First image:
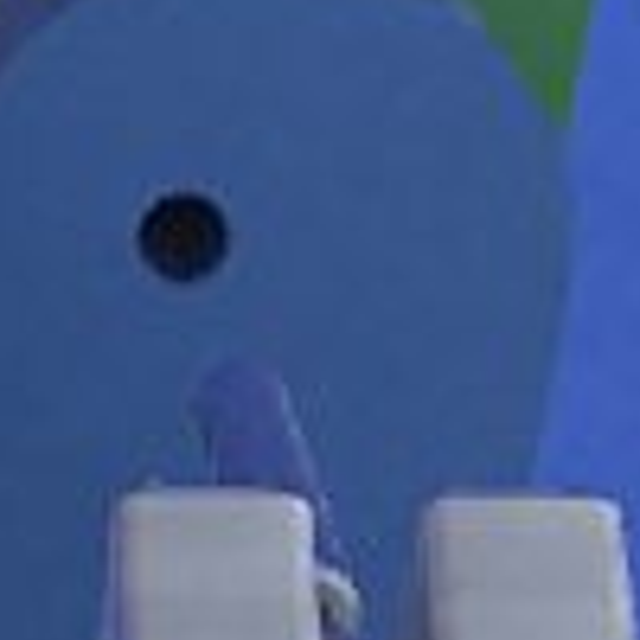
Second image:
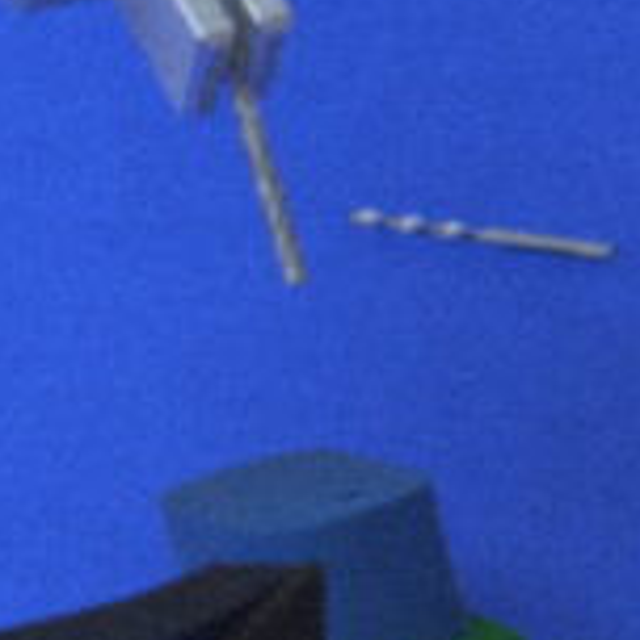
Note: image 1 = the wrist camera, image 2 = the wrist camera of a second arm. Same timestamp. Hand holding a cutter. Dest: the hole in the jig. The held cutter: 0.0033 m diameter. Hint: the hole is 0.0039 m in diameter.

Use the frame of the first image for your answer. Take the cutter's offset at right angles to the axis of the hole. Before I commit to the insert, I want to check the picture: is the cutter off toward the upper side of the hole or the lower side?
It's off toward the upper side in the picture.

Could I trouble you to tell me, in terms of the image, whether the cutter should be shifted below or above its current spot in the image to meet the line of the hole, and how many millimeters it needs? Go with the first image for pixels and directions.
Below, 0.8 mm

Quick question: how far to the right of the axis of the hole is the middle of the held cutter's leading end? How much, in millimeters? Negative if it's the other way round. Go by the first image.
0.4

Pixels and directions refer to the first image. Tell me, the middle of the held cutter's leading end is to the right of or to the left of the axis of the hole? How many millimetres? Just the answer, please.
right, 0.4 mm
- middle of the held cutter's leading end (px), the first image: (241, 401)
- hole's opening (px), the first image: (182, 239)
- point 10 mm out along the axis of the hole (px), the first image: (196, 294)
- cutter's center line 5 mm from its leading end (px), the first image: (254, 444)
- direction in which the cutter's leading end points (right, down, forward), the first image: [0.00, -0.35, 0.94]
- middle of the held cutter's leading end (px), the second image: (297, 285)
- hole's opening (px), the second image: (353, 494)
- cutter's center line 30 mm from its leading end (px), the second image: (232, 63)
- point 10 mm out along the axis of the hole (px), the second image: (334, 423)
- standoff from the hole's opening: 29.3 mm
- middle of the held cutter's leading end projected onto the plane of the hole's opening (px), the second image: (353, 495)
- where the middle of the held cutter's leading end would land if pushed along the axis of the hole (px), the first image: (192, 220)

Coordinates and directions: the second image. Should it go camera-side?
No.

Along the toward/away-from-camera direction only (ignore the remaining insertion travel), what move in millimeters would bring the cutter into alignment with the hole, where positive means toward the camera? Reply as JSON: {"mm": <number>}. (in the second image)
{"mm": -0.9}
